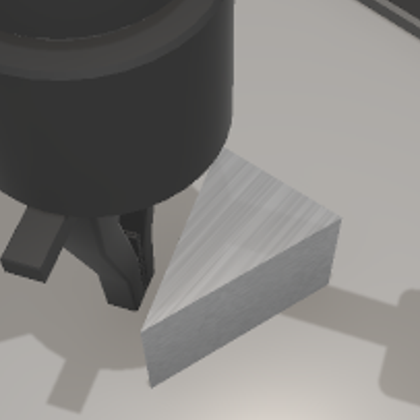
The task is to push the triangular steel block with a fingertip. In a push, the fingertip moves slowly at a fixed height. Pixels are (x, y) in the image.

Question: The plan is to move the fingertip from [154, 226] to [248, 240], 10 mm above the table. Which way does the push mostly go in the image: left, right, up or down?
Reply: right

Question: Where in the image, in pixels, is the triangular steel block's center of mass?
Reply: [235, 263]

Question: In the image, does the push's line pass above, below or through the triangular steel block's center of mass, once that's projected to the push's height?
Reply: Above it

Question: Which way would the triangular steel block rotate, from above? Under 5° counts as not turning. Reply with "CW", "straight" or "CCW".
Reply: CW
